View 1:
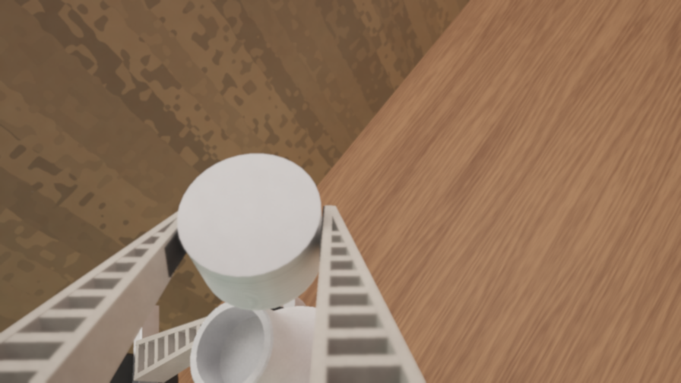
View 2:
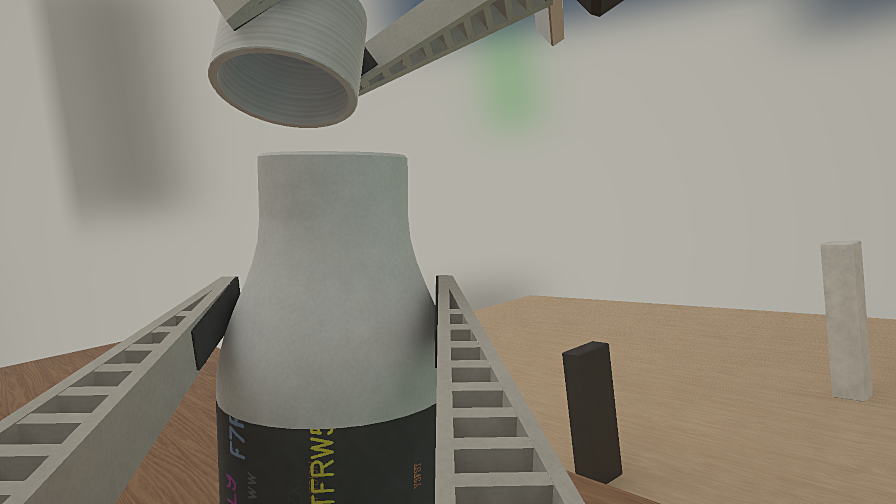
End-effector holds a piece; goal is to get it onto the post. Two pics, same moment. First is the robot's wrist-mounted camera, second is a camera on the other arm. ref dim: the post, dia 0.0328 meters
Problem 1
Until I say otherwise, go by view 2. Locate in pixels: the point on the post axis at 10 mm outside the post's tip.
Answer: (333, 109)
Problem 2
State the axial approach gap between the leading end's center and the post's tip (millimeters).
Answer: 18 mm
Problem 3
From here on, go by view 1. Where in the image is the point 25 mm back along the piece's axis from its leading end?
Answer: (250, 210)
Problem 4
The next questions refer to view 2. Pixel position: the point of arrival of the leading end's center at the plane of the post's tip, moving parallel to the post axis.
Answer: (286, 160)
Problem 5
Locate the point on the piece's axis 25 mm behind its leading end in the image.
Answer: (297, 14)
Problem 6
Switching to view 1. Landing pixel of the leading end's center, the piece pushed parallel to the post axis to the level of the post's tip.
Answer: (291, 270)
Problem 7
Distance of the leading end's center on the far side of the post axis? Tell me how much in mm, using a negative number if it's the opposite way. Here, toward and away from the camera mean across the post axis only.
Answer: -8
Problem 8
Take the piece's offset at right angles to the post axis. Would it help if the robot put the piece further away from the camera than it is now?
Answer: Yes
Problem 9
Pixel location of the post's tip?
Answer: (229, 346)
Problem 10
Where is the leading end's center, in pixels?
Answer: (263, 251)
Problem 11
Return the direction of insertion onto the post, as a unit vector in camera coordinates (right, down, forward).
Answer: [0.39, 0.48, 0.78]
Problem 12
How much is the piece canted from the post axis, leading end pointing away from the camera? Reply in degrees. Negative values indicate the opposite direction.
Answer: +21
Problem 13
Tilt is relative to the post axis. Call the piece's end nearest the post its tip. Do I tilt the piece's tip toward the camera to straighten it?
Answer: Yes.
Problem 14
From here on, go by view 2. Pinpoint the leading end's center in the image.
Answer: (284, 92)
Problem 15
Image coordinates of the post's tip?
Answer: (334, 155)
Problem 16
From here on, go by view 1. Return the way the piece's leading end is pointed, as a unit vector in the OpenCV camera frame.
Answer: [-0.02, 0.56, 0.83]
